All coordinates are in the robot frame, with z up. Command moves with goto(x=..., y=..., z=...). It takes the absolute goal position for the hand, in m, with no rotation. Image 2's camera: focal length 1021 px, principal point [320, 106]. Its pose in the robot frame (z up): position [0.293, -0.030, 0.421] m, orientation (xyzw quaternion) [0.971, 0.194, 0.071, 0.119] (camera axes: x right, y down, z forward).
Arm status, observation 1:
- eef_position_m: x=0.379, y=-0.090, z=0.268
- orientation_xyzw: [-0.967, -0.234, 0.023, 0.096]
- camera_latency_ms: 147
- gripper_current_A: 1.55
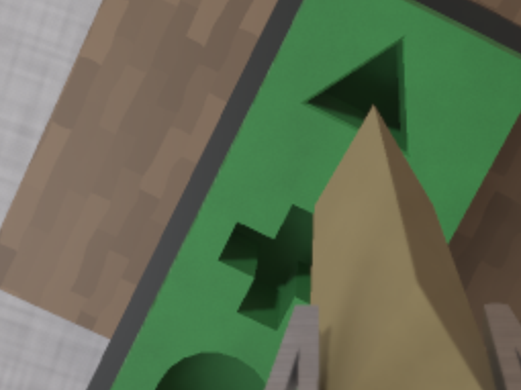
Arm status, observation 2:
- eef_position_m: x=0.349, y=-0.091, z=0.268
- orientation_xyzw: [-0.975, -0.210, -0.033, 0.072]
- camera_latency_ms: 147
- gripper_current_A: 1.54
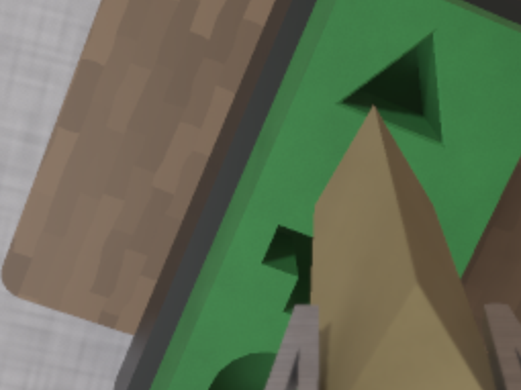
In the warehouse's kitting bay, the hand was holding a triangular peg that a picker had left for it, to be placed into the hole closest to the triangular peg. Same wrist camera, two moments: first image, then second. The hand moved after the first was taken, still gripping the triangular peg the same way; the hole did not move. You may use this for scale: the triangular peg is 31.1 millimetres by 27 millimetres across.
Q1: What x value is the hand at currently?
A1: 0.349

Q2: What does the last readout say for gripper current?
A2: 1.54 A
